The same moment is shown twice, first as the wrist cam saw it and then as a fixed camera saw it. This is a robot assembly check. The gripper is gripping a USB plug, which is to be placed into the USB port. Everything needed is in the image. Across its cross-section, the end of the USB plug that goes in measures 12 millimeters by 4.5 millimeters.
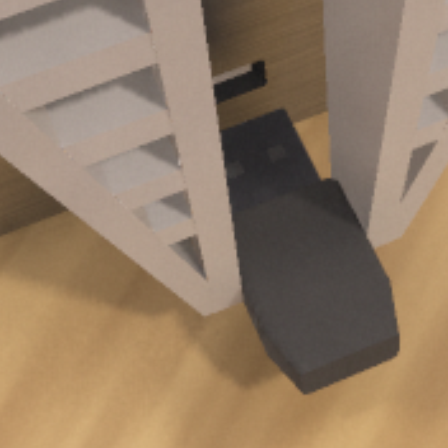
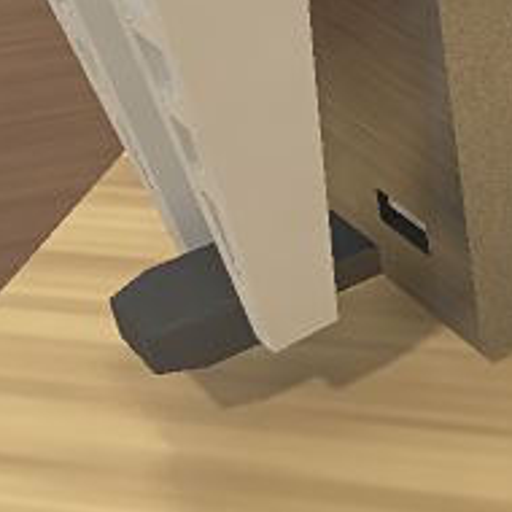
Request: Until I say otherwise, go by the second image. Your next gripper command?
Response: It's lined up and straight, so guide it straight in.
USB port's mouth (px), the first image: [216, 90]
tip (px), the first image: [238, 134]
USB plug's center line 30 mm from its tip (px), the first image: [341, 347]
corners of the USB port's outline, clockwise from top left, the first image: [163, 95], [263, 58], [267, 85], [170, 121]
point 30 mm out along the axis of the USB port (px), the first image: [315, 294]
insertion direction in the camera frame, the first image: [-0.40, -0.82, 0.40]
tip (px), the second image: [357, 241]
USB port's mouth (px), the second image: [402, 221]
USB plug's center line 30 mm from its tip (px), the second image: [150, 329]
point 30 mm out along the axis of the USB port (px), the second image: [200, 307]
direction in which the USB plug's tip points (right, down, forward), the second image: [0.80, -0.43, 0.41]
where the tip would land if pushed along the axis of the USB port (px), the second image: [402, 222]
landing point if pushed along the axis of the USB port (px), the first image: [217, 90]
